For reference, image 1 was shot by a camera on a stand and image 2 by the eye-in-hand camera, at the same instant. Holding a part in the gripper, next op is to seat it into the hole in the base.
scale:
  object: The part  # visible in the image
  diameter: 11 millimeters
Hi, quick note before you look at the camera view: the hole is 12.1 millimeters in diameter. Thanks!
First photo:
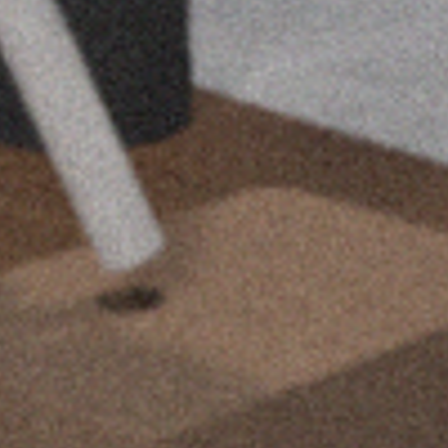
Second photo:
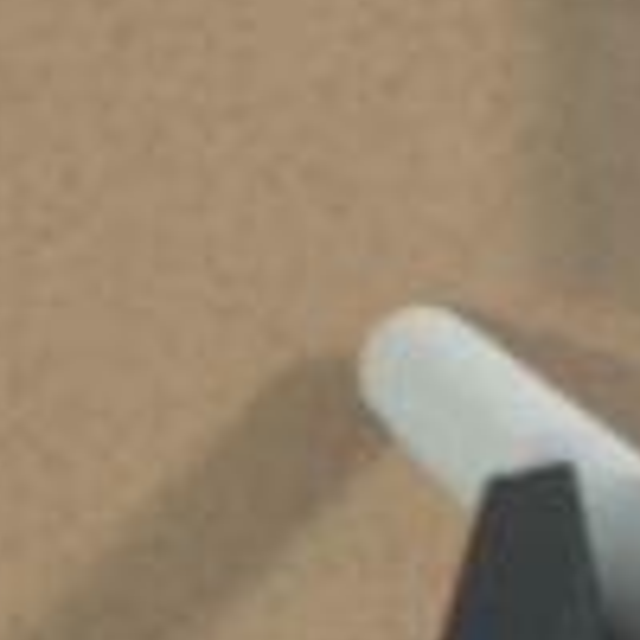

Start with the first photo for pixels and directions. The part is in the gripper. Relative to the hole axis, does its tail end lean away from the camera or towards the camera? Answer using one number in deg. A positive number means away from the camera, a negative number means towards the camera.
-4

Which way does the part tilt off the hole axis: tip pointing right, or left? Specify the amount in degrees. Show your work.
Tip at (134, 257)
30 mm back along its center line: (62, 101)
If it were straight, that would be at (130, 82)
The difference has a component of 67.8 px left
At about 6.19 px/mm, that's 67.8 / 6.19 = 11.0 mm
Its tail end leans asin(11.0 / 30) = 22° that way, so its tip points right
Final answer: right, 22°

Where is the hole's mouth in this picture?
(131, 300)

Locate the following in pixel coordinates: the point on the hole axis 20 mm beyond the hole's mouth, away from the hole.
(128, 187)

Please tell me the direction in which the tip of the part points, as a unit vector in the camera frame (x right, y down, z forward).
[0.44, 0.80, 0.42]

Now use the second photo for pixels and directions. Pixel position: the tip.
(418, 367)

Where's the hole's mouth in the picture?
(425, 374)

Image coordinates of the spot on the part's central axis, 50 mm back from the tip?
(615, 542)

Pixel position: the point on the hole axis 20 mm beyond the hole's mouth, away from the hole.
(411, 385)

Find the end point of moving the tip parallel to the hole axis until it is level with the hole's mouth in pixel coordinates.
(424, 364)

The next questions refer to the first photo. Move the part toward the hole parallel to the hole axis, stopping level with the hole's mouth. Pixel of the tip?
(135, 301)

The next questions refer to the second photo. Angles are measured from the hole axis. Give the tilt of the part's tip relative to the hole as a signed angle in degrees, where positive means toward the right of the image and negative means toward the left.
-19°

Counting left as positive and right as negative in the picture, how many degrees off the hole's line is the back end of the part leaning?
-19°
